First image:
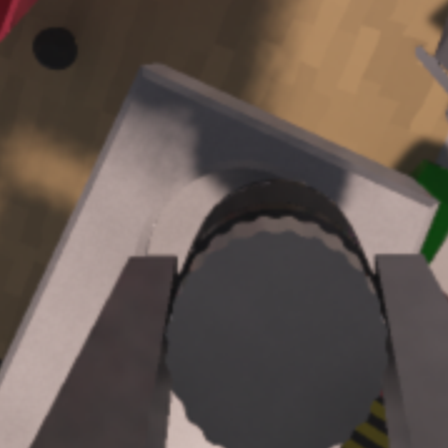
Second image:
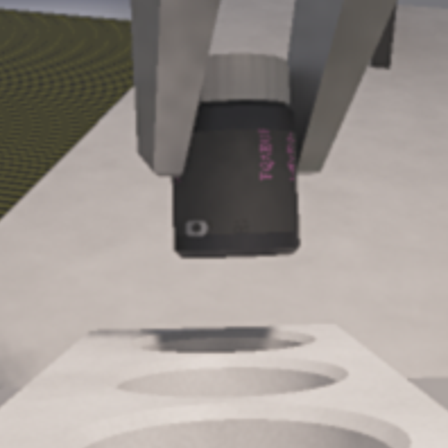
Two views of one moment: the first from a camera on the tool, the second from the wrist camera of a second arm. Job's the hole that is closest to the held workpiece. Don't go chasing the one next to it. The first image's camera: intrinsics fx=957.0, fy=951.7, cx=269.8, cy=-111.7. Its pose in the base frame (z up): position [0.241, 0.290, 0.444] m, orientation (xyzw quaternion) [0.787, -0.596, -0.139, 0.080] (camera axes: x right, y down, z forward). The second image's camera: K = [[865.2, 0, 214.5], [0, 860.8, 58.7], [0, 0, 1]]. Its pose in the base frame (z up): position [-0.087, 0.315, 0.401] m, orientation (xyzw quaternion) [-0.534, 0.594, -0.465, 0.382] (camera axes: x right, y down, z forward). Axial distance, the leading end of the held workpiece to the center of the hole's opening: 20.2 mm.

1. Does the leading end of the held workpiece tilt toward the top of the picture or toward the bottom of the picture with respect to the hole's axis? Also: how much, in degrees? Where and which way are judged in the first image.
0.4° down

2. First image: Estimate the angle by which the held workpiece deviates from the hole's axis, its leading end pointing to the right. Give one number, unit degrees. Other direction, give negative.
+0.5

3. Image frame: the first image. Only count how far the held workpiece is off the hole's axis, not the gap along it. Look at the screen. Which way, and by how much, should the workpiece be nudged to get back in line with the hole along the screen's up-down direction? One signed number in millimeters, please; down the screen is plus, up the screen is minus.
+5.4 mm

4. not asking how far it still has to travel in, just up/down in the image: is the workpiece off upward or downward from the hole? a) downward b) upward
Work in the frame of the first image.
b

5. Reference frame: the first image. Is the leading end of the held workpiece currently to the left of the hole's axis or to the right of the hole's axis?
right

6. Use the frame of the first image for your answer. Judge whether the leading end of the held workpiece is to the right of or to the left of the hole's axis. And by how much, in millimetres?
7.4 mm right
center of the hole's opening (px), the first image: x=240, y=270
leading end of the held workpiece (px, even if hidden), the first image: x=276, y=266
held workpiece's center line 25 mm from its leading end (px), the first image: x=276, y=298
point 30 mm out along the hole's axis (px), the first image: x=236, y=308
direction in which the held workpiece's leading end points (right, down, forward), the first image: [0.00, 0.17, 0.99]
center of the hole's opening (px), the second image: x=222, y=340
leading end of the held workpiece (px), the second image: x=237, y=256
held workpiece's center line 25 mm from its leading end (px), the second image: x=233, y=161
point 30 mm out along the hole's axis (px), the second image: x=219, y=218
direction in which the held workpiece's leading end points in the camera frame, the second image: [0.04, 0.98, -0.19]
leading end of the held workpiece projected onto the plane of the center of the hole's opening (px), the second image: x=239, y=335
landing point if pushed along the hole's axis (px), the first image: x=275, y=244

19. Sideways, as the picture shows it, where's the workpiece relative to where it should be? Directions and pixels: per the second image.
Too far right

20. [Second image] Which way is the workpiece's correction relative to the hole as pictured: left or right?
Left
